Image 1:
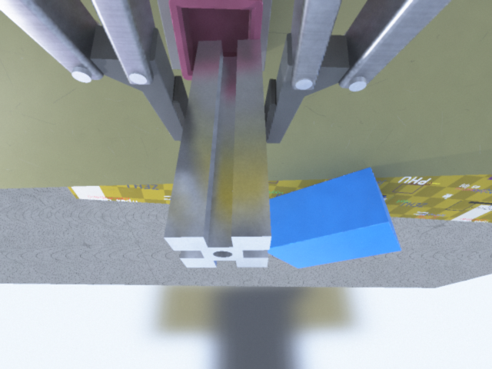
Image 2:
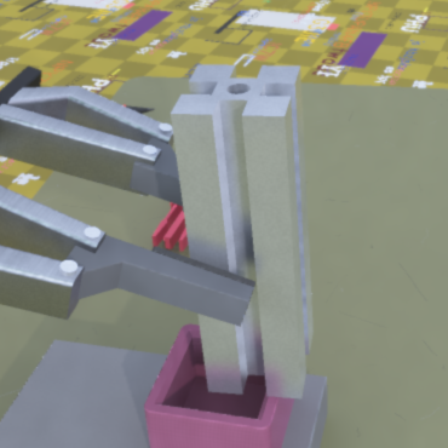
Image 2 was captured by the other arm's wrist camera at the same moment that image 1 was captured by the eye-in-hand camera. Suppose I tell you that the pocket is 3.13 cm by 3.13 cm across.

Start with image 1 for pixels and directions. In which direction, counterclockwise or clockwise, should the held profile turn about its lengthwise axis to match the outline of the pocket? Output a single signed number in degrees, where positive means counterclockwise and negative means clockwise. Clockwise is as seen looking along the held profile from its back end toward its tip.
-4
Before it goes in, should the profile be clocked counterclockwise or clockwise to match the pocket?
clockwise
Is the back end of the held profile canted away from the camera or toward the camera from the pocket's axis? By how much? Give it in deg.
1° toward
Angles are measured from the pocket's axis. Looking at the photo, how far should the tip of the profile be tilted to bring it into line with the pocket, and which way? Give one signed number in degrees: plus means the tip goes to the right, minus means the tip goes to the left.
-2°
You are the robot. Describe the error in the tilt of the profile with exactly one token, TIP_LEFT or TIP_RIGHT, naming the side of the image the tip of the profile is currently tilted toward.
TIP_RIGHT
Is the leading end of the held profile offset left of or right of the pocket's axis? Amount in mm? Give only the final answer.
7.2 mm right
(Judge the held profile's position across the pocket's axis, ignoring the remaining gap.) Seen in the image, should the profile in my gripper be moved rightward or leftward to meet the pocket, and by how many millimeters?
Leftward, 7.2 mm
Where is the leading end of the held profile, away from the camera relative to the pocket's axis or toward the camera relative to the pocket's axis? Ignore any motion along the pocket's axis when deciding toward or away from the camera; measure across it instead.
Away
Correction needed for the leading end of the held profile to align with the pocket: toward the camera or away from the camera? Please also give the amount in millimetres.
11.6 mm toward
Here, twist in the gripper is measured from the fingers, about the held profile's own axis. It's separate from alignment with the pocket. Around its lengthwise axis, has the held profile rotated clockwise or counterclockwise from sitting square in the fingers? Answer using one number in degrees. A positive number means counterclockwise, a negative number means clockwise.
4
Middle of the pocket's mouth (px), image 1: x=218, y=45
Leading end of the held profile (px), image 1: x=231, y=68
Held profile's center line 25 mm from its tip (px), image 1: x=230, y=99
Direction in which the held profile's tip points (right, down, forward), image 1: [0.00, -0.84, 0.54]
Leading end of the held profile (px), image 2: x=262, y=360
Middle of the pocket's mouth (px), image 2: x=222, y=371
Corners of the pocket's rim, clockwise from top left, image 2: x=192, y=333, x=279, y=344, x=257, y=415, x=161, y=400
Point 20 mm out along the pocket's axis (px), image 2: x=218, y=324
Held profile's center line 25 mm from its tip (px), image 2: x=257, y=302
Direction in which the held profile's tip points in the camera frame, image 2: [0.05, 0.88, 0.48]
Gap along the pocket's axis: 0.8 mm
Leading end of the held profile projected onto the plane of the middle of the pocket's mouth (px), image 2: x=263, y=362
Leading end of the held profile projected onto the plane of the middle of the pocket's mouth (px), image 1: x=231, y=67
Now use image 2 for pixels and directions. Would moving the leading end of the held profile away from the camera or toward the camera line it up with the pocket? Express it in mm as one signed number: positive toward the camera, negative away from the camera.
2.5
